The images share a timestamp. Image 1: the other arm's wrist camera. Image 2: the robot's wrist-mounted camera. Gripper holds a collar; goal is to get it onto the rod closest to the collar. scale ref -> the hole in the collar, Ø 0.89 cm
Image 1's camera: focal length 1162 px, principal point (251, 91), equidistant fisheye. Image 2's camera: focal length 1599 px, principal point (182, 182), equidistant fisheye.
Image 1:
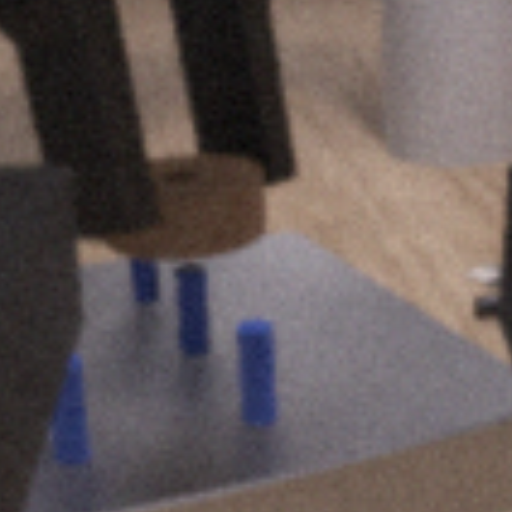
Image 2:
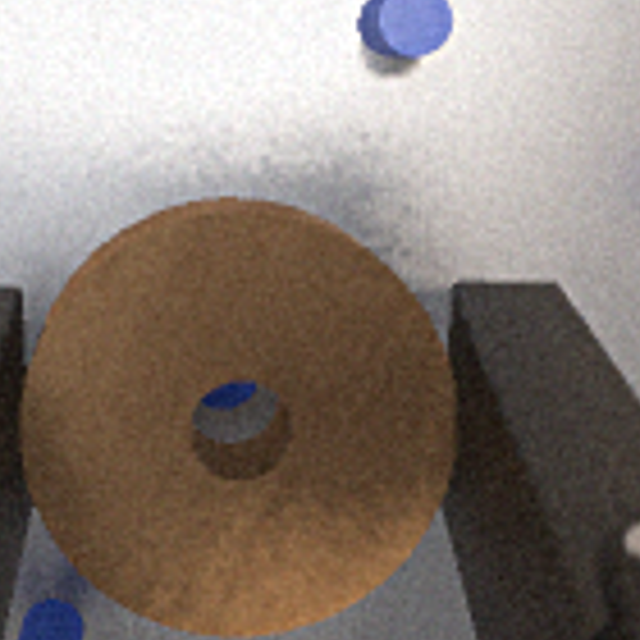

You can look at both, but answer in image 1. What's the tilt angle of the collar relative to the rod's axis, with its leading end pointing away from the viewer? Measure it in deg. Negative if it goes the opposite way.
1.3
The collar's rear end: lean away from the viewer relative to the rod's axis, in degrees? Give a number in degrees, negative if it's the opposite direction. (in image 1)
-1.3
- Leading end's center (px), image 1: (184, 233)
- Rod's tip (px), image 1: (190, 268)
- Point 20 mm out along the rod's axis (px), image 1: (185, 186)
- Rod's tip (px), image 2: (221, 373)
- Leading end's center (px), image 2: (231, 397)
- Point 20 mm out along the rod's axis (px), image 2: (227, 419)
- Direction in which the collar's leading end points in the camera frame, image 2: [-0.03, -0.08, 1.00]
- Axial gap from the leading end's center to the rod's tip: 0.0089 m
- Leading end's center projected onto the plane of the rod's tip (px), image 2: (228, 378)
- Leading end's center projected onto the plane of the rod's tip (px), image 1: (186, 269)
